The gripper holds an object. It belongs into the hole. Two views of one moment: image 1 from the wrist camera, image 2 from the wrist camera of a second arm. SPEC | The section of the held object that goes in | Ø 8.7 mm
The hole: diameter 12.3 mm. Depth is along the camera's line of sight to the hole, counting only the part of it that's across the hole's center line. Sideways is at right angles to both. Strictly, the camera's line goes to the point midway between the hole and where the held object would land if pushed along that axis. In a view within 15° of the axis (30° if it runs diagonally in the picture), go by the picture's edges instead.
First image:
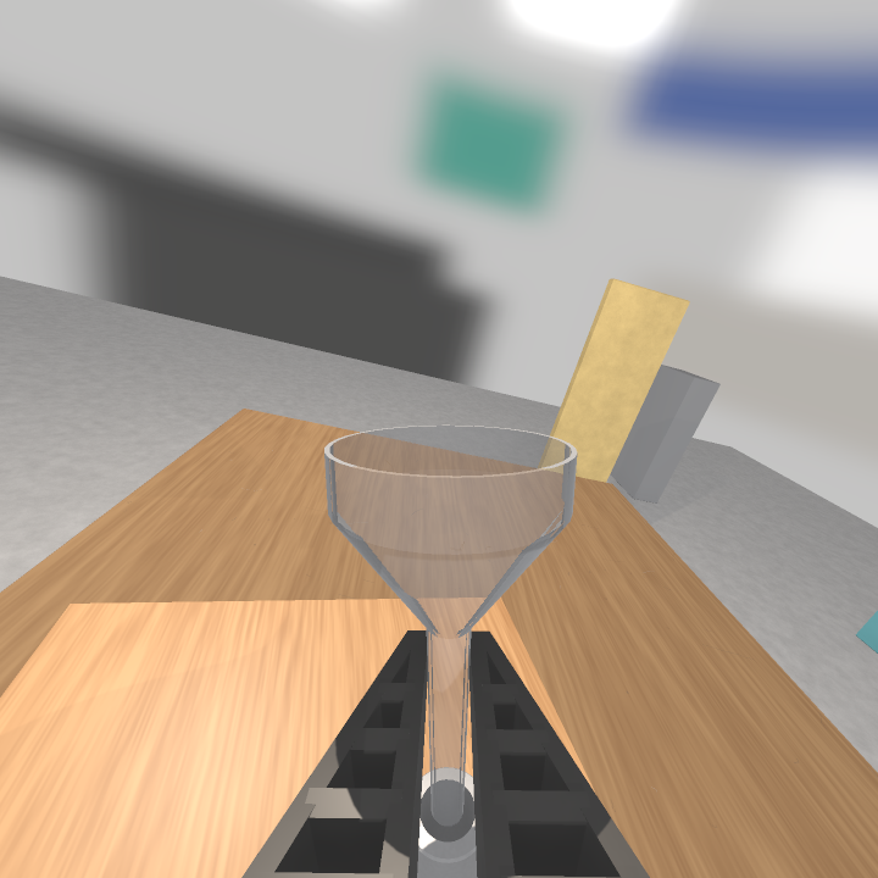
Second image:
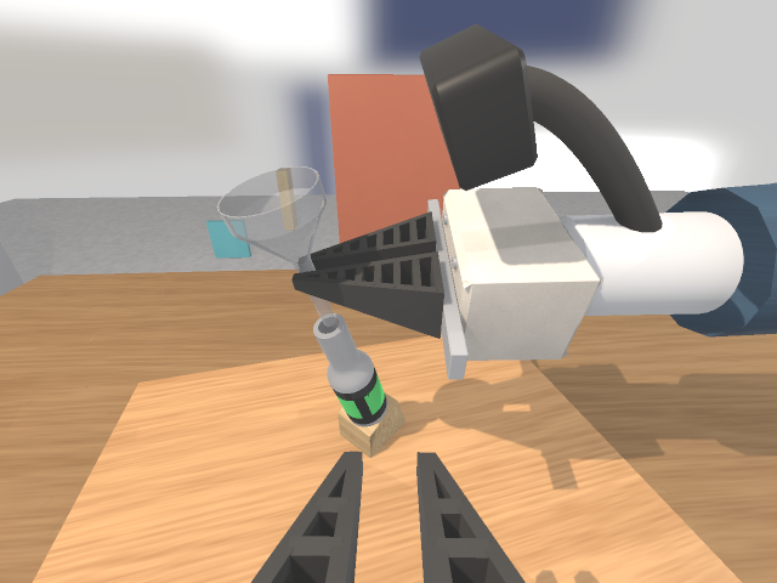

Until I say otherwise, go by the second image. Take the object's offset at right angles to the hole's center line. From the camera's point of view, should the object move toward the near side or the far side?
Toward the far side.

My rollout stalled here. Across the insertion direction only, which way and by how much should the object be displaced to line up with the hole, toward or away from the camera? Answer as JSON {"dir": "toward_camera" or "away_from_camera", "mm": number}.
{"dir": "away_from_camera", "mm": 0.8}

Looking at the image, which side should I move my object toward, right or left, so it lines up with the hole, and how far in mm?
Left, 1.5 mm

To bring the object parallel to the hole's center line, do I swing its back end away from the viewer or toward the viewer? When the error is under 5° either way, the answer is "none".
none
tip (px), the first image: (447, 807)
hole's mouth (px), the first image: (447, 808)
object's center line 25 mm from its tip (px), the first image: (448, 709)
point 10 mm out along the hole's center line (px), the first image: (447, 771)
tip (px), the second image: (330, 321)
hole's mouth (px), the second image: (328, 325)
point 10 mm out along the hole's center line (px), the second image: (322, 313)
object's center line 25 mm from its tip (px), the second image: (314, 289)
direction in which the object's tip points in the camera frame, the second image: [0.19, 0.72, 0.66]
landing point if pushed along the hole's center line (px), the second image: (331, 324)
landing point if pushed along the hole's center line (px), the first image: (447, 817)
